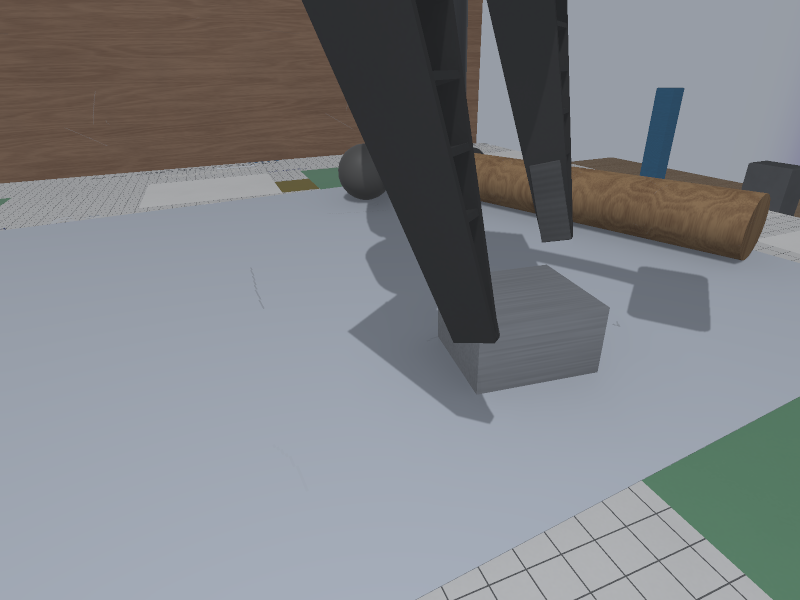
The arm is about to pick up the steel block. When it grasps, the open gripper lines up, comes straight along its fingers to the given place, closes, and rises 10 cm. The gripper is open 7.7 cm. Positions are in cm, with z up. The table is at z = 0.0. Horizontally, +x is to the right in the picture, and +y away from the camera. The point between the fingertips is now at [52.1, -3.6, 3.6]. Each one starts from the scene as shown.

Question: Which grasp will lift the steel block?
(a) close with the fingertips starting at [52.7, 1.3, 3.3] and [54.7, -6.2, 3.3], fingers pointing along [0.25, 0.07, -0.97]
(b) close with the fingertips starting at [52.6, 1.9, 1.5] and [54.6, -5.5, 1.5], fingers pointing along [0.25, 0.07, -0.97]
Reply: (b)
